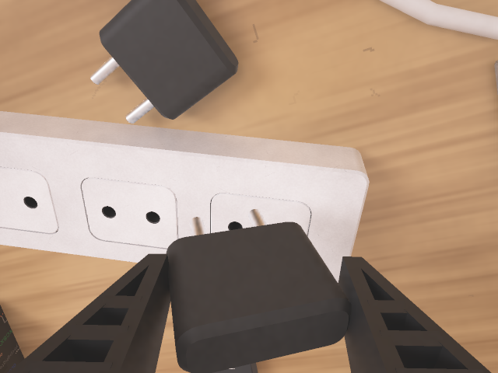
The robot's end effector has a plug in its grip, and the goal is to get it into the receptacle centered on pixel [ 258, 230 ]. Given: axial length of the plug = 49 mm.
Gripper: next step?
Tilt the plug's rear end 21° left and 5° away from the camera, pivoting on its tip. Twist it 3° clockwise, as seen from its rear end. Move the plug 12.5 mm right and 20.0 mm away from the camera. Then slide it straight in.
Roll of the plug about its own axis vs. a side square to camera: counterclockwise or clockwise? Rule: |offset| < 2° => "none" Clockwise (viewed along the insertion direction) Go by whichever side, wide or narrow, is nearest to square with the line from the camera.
Clockwise
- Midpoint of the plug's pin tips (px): [225, 217]
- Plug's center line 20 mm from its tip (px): [239, 256]
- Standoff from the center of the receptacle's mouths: 24.2 mm
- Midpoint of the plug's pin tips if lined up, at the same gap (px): [251, 271]
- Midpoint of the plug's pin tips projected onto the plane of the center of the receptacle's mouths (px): [237, 181]
